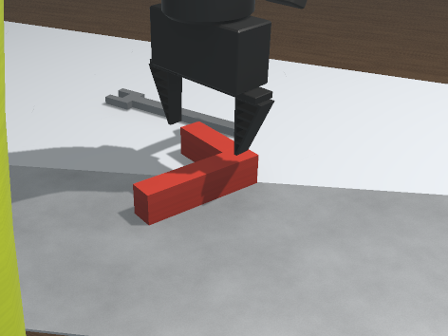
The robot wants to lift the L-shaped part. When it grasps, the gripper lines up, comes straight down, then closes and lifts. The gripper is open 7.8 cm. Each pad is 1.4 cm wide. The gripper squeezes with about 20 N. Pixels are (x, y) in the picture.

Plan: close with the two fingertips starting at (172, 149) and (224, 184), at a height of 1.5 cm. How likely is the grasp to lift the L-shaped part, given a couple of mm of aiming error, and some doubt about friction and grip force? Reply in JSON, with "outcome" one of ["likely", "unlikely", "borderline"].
{"outcome": "likely"}
